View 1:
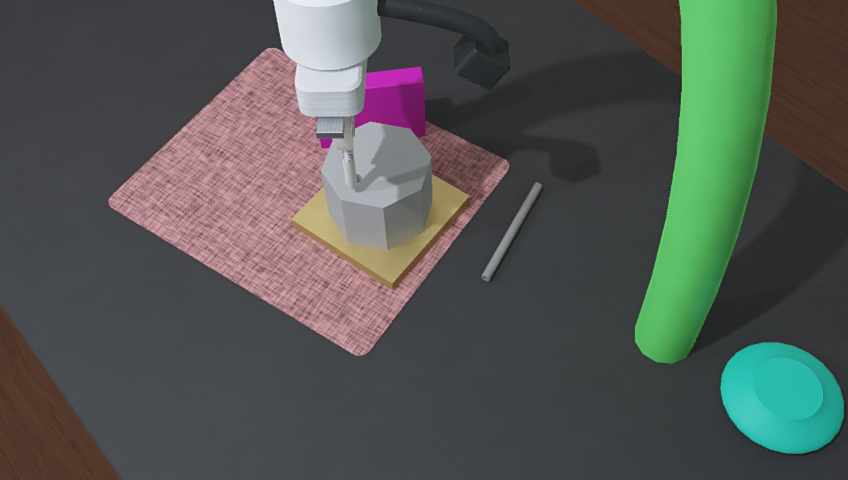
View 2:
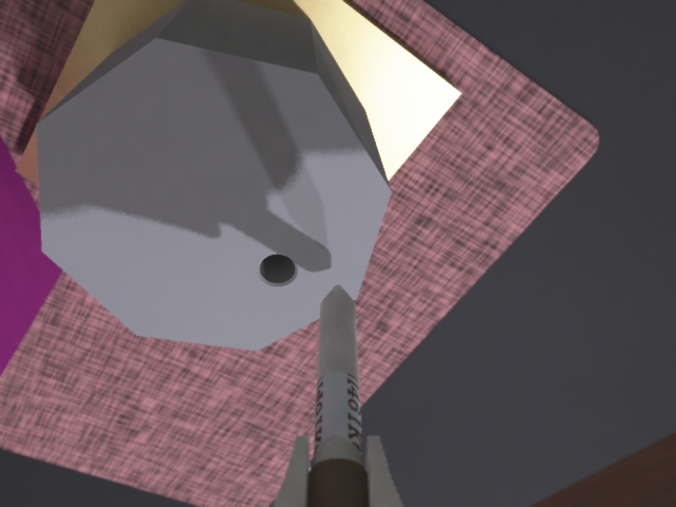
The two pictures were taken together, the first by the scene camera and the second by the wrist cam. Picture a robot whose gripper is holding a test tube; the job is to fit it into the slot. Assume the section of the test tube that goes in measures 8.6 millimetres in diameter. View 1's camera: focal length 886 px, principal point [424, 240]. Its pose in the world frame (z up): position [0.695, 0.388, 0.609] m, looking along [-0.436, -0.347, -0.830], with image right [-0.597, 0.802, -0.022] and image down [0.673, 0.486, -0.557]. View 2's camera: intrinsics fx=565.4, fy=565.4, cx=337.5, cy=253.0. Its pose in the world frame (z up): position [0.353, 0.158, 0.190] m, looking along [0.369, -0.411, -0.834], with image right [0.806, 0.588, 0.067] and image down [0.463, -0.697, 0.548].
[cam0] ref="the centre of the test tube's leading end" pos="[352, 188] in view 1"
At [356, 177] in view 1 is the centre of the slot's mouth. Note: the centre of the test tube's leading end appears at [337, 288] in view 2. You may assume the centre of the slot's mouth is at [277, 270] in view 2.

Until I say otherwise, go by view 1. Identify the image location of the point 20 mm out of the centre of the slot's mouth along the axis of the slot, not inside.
[353, 161]
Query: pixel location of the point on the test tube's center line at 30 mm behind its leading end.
[348, 161]
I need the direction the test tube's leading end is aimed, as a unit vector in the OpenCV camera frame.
[0.02, 0.61, 0.79]
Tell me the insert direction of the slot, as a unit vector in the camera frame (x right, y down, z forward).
[0.02, 0.56, 0.83]
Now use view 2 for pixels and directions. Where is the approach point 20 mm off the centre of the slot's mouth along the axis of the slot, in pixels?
[275, 320]
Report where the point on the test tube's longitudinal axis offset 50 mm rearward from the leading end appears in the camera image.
[337, 456]
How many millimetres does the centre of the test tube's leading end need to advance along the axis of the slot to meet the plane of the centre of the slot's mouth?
6.8 mm
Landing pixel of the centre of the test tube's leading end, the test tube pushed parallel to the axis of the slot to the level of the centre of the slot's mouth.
[336, 272]
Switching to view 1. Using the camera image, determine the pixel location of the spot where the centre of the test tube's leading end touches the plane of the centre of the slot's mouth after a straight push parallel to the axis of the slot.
[353, 193]
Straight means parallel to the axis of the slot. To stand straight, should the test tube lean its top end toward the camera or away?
toward
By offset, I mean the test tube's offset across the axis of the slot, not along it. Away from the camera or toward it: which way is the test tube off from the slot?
toward
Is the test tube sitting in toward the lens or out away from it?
in
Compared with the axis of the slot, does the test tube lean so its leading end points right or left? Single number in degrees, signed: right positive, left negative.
-1
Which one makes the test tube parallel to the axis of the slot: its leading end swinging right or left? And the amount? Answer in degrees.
right, 1 degree
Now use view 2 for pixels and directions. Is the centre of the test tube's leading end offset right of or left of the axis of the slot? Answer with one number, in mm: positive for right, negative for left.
15.3
